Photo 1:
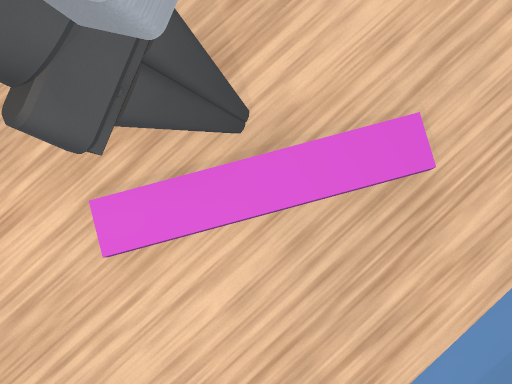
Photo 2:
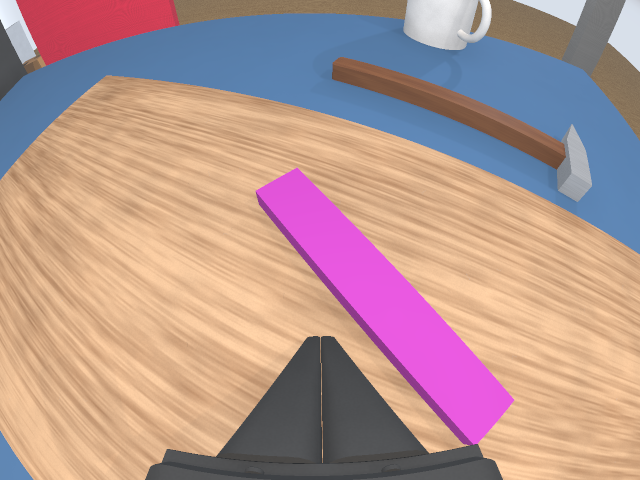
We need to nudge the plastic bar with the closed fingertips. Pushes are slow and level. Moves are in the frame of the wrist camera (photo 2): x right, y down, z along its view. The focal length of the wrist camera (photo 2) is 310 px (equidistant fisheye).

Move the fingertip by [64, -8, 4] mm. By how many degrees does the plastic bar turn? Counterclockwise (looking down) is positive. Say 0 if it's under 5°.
25

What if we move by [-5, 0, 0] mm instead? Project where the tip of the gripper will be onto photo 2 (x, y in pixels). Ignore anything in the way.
[309, 339]

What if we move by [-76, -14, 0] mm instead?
[160, 302]

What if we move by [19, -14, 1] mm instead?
[363, 308]

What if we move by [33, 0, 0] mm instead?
[393, 337]
